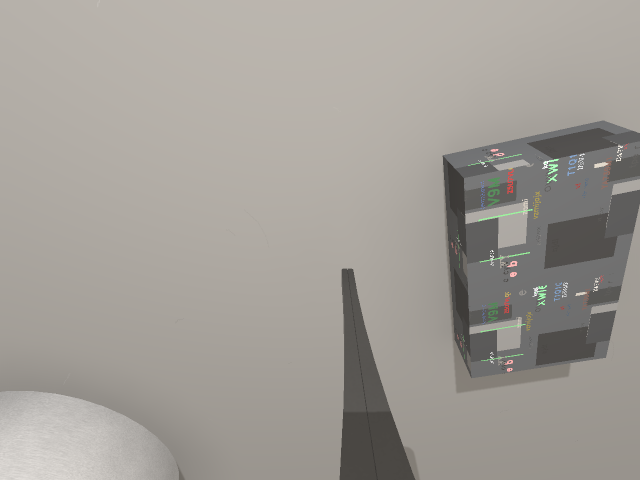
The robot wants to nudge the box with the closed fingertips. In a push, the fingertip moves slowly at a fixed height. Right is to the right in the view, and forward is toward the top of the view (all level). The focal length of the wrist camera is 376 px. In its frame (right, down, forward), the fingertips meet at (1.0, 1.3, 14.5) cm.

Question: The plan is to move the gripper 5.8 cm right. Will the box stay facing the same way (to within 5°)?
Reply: Yes.
